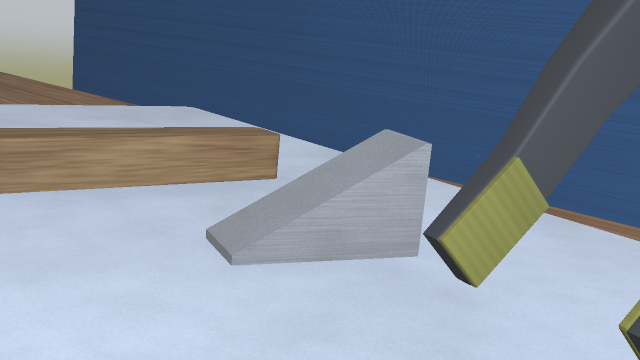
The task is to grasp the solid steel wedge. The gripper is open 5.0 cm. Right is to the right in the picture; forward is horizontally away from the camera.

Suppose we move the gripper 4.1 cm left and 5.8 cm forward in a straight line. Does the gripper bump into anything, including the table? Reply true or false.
true
